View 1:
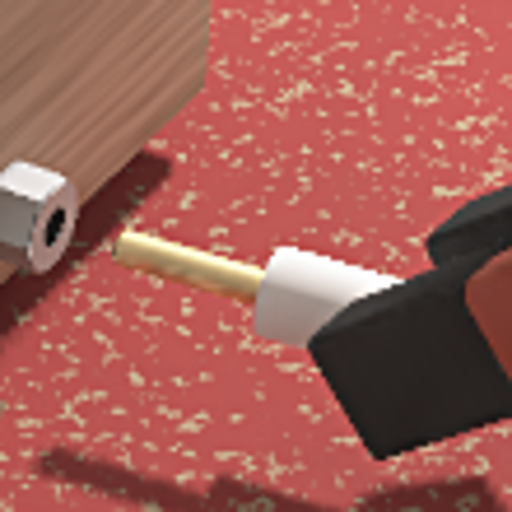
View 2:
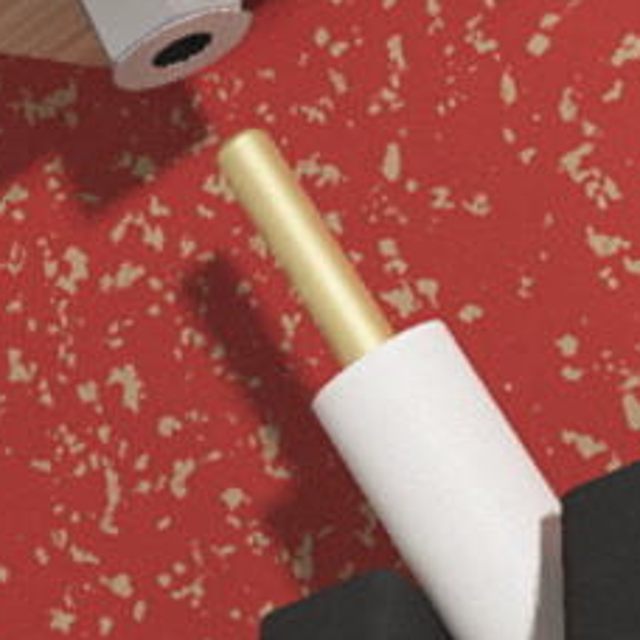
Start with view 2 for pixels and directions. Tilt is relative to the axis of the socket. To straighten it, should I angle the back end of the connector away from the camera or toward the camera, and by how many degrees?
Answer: Away from the camera, 2.2 degrees
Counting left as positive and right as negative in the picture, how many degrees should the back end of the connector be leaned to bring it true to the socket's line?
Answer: 4.8°
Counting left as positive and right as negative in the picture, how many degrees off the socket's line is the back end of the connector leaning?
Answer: -4.8°
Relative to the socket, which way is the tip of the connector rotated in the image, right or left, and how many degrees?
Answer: Left, 4.8 degrees
